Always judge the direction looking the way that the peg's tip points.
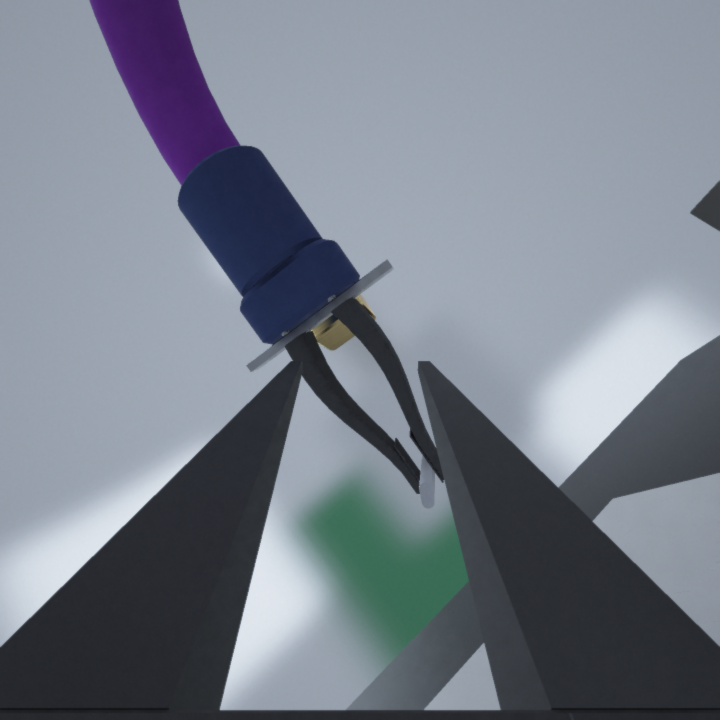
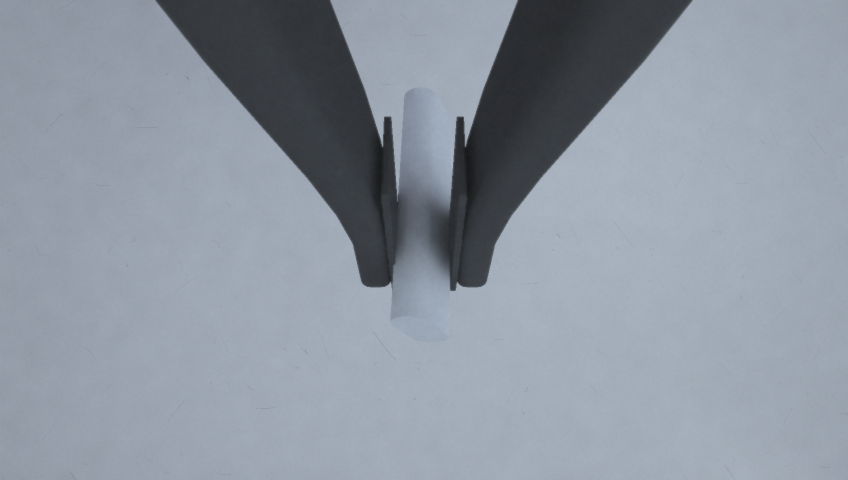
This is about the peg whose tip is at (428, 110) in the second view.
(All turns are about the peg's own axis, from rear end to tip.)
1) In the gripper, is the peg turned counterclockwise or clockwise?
counterclockwise
